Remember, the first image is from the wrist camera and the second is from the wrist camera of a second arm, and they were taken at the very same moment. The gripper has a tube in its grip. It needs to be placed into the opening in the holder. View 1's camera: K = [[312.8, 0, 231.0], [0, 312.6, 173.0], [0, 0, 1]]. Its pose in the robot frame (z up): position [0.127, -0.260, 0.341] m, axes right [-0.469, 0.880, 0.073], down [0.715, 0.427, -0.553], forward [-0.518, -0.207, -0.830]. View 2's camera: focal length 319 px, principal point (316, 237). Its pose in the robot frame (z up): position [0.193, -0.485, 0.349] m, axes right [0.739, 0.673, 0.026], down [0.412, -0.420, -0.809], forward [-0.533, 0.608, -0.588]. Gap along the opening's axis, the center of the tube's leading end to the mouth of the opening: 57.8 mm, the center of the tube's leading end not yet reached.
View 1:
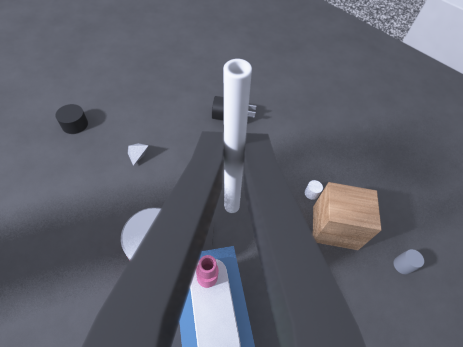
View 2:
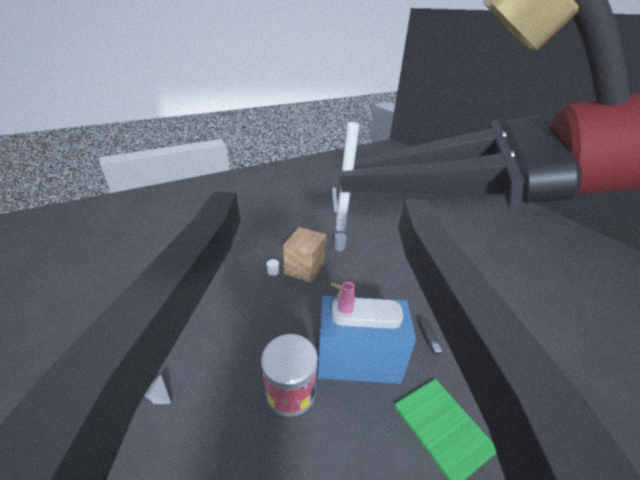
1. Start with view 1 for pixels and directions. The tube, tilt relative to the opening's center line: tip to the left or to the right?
right
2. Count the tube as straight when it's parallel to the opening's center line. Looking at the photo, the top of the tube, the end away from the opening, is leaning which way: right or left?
left
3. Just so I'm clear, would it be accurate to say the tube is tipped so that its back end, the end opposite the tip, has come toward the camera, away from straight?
Yes
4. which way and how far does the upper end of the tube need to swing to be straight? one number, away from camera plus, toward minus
+2°
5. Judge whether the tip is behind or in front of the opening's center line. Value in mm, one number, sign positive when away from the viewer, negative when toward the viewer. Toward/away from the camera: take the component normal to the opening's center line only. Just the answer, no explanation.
15.6
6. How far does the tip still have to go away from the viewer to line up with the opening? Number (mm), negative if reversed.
-15.6
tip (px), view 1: (232, 206)
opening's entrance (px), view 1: (207, 263)
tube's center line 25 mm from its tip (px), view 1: (232, 184)
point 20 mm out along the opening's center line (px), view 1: (207, 253)
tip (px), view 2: (340, 228)
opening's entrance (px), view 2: (348, 285)
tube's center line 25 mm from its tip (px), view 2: (343, 205)
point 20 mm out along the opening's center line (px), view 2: (350, 270)
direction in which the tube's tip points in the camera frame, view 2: [-0.05, 0.77, 0.64]
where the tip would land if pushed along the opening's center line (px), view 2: (336, 274)
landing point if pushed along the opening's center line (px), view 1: (226, 243)
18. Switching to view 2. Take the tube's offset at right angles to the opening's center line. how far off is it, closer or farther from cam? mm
farther, 14.1 mm
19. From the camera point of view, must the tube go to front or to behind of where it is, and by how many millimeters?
To front, 14.1 mm
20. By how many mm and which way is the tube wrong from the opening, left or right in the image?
13.1 mm left
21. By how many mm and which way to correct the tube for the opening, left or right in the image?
13.1 mm right
